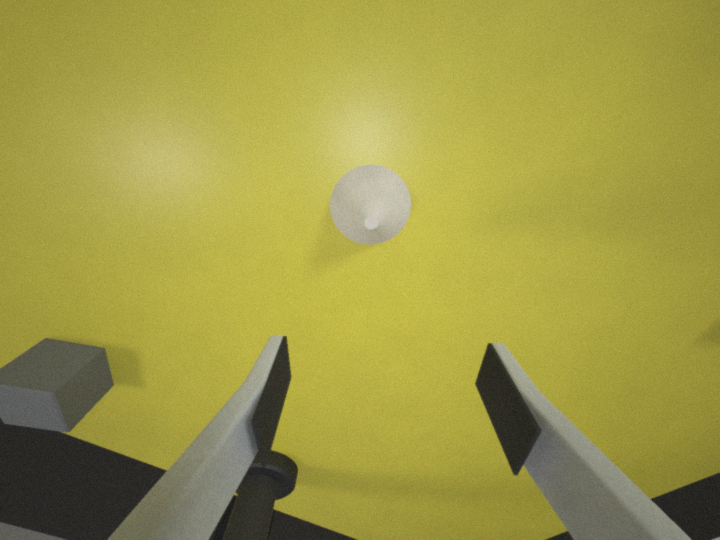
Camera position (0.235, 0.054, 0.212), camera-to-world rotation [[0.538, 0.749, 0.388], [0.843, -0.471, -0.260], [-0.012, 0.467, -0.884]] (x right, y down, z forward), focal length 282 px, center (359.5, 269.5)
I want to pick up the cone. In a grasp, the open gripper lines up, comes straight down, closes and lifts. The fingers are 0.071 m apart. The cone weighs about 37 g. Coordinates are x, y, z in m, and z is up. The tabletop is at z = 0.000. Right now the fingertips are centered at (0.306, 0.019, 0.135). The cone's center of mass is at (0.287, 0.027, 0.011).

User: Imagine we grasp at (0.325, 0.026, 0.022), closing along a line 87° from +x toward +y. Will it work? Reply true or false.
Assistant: false
